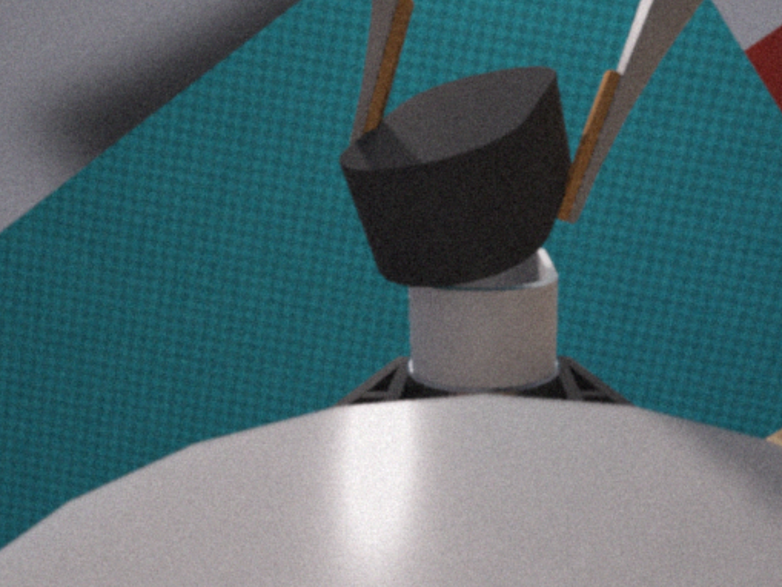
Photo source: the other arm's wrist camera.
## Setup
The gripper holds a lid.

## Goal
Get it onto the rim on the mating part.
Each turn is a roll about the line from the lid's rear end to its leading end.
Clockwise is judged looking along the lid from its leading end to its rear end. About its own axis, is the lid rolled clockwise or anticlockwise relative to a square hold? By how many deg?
Anticlockwise, 11 degrees

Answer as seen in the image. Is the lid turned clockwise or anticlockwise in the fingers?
Clockwise

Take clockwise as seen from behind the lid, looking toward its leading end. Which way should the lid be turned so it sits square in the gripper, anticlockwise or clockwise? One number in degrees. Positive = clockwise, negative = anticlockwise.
-11
